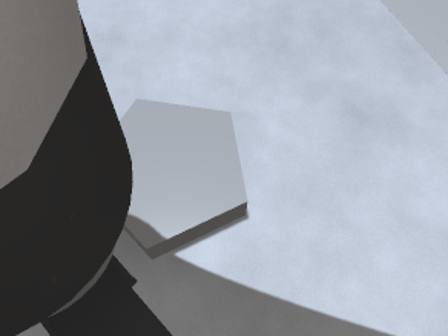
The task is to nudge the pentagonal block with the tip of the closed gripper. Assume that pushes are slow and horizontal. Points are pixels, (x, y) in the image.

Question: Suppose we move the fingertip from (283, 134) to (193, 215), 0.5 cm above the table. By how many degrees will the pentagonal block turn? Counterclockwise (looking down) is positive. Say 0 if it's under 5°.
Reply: -34
